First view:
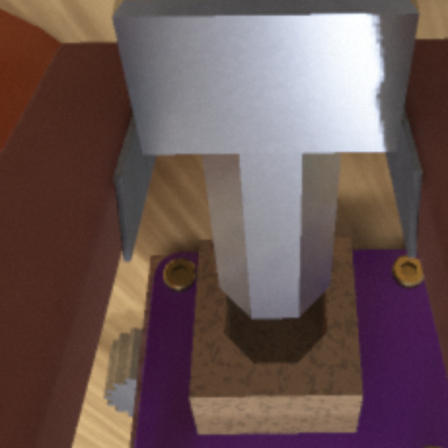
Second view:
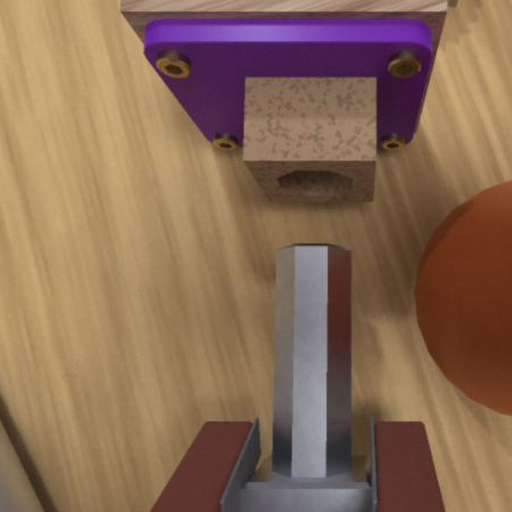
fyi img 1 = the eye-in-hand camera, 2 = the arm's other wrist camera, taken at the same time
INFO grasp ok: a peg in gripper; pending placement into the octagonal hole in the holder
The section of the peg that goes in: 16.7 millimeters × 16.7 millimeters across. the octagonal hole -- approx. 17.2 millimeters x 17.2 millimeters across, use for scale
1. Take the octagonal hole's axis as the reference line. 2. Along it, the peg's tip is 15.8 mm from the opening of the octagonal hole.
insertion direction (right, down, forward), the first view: [0.00, 0.69, 0.72]
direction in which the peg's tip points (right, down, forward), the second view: [0.00, -0.99, 0.11]
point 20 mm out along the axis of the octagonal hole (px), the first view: (274, 255)
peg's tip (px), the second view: (315, 250)
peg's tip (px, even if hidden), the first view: (274, 267)
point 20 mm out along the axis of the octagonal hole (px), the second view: (315, 268)
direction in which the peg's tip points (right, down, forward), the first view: [0.00, 0.69, 0.72]
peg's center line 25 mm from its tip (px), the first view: (272, 178)
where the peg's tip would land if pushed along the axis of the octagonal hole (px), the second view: (316, 184)
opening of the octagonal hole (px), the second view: (316, 183)
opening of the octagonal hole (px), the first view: (275, 312)
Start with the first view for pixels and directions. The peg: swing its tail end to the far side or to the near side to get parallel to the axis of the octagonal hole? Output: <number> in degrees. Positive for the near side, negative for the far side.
0
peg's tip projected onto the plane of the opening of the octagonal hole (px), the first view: (275, 311)
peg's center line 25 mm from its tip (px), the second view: (314, 359)
